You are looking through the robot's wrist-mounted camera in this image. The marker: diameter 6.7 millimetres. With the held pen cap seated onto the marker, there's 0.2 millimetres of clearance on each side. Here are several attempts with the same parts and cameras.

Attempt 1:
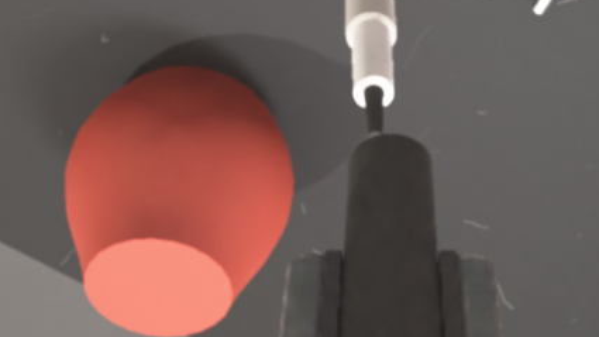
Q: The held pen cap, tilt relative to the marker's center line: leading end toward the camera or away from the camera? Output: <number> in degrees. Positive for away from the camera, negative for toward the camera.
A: -0.7
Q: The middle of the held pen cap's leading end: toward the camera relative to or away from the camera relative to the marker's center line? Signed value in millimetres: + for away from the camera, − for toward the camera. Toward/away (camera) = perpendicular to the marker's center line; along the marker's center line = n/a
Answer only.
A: -3.3
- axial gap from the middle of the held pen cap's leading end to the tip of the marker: 10.2 mm

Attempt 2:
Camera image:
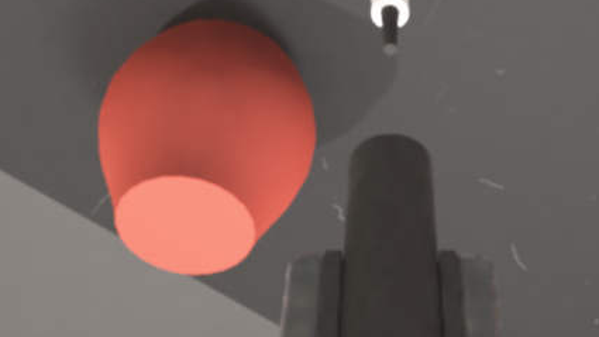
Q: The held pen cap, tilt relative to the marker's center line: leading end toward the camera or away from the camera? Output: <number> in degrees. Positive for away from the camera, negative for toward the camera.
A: 0.0
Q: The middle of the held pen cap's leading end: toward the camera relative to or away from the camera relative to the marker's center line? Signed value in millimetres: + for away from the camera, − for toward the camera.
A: 0.0
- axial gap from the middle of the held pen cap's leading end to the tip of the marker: 27.4 mm

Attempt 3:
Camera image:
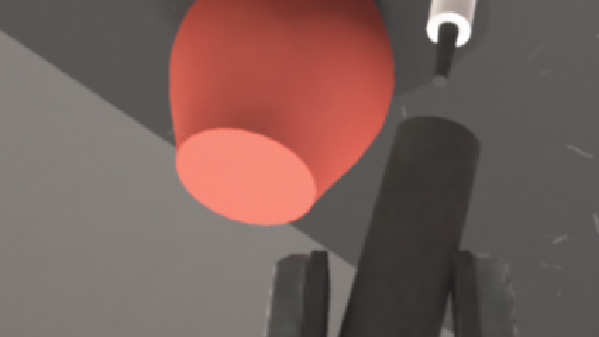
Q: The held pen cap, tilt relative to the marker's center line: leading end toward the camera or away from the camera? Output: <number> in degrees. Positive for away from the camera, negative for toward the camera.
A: -12.9
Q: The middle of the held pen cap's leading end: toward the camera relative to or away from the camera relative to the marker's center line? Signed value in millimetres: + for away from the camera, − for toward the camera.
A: -0.3
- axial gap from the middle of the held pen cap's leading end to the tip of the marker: 11.1 mm

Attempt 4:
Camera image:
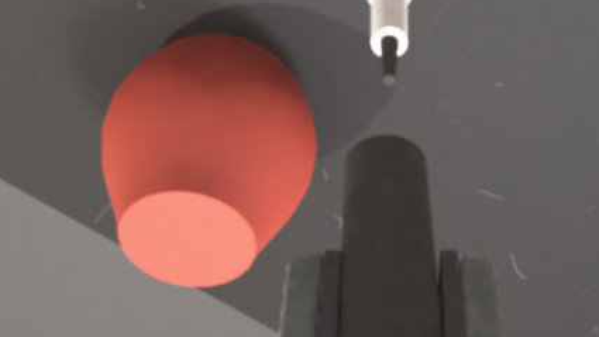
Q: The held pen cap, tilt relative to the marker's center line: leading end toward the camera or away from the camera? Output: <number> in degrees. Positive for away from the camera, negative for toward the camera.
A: 0.8
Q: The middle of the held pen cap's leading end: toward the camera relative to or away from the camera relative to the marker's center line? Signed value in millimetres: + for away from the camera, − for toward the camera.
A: -5.1
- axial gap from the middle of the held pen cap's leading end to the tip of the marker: 26.6 mm

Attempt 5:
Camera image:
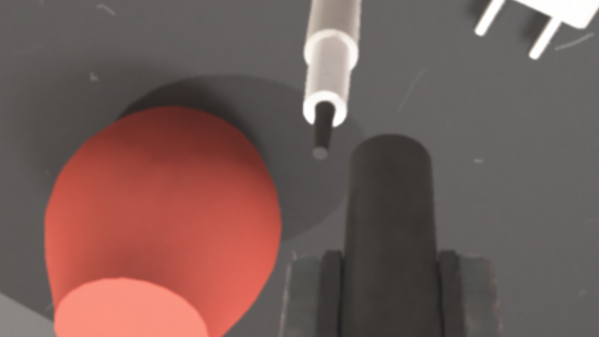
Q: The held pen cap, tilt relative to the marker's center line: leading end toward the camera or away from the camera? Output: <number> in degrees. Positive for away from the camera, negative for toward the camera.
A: -5.2
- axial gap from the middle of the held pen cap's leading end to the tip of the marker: 2.2 mm

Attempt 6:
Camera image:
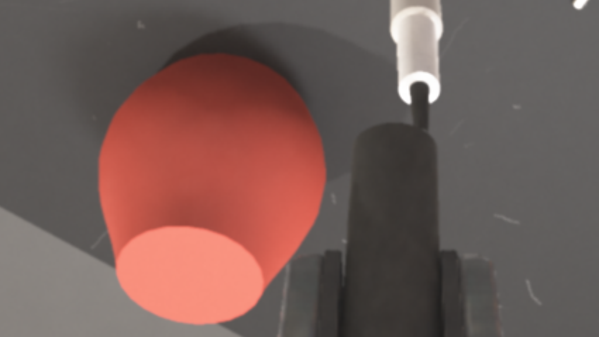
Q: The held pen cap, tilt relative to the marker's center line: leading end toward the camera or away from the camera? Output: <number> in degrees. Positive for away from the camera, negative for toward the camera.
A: -9.8
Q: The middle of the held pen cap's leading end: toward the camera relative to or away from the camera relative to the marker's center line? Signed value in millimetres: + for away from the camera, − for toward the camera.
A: -5.3
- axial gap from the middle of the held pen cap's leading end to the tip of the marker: 9.4 mm

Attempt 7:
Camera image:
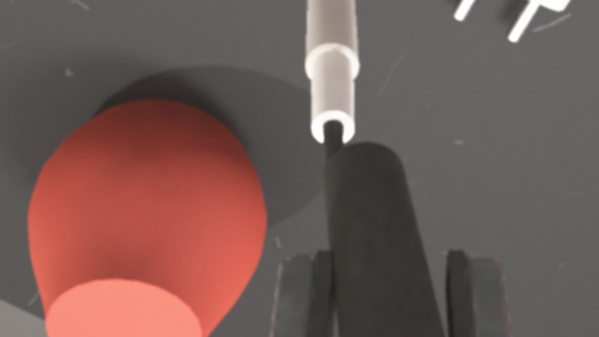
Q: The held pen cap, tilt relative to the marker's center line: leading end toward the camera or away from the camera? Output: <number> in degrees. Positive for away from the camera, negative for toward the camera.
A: 3.0
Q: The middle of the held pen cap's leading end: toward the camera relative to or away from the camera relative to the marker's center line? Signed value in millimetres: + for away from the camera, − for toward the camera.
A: -1.1
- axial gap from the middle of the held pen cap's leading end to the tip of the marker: 1.5 mm

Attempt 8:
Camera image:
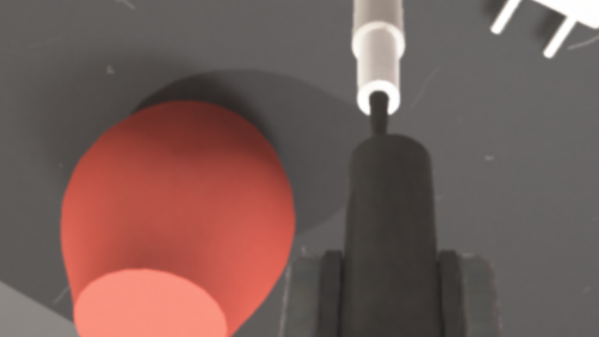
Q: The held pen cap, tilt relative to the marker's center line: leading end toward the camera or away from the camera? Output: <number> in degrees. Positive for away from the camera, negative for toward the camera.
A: -5.4
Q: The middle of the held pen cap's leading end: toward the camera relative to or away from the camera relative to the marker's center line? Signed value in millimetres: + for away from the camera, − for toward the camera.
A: 0.0
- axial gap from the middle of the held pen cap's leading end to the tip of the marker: 5.8 mm
